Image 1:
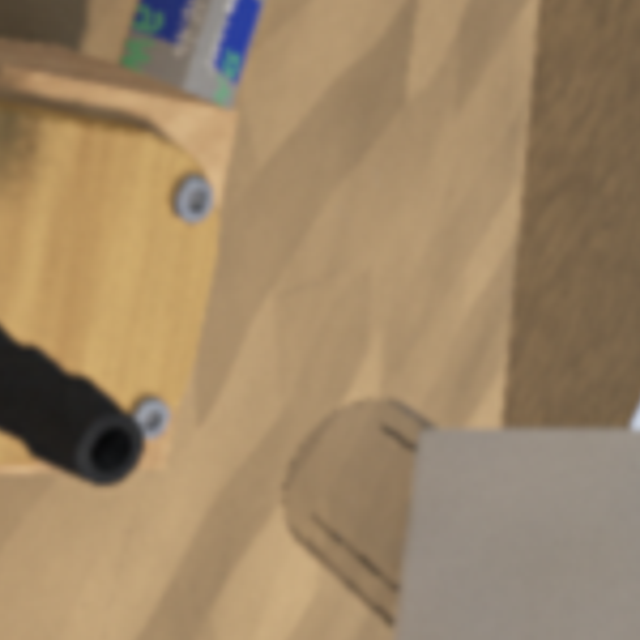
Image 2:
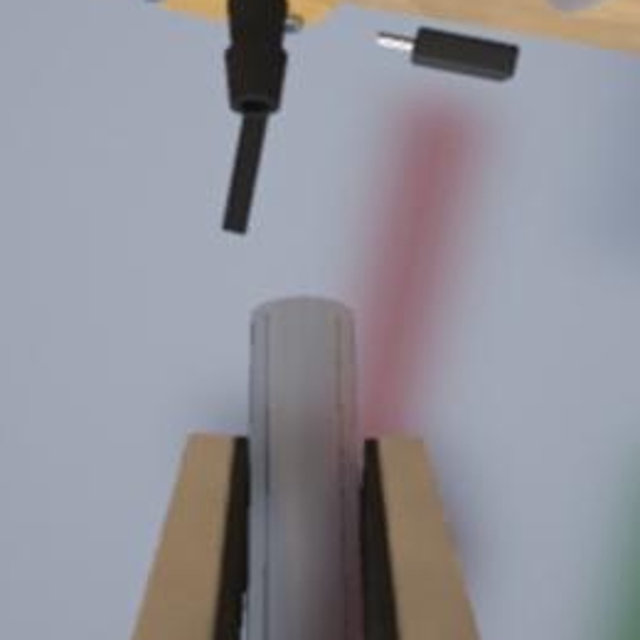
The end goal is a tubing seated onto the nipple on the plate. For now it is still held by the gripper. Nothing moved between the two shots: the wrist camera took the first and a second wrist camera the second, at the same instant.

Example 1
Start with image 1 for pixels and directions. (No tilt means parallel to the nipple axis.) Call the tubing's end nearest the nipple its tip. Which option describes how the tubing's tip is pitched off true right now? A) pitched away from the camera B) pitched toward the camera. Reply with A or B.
A
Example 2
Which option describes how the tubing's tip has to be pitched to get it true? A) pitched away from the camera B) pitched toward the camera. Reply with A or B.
B
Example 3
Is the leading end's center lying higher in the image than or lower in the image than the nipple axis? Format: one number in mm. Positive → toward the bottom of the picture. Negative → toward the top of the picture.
-8.0
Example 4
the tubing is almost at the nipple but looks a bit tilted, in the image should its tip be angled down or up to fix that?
its tip should be angled down.
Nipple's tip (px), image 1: [111, 450]
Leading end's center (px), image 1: [359, 479]
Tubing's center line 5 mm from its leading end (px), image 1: [396, 509]
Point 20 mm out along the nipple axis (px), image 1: [264, 548]
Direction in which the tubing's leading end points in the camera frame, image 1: [-0.59, -0.49, 0.64]
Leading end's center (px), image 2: [302, 315]
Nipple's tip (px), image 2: [254, 106]
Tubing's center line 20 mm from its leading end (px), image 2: [304, 478]
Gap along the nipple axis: 25.7 mm
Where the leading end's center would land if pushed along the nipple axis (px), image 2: [304, 123]
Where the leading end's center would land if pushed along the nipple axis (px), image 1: [150, 359]
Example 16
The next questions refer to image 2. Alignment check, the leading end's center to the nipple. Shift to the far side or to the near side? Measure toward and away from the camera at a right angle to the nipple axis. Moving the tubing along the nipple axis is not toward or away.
Near side
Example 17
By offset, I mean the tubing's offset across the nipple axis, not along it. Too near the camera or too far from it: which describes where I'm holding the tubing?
Too far from it.
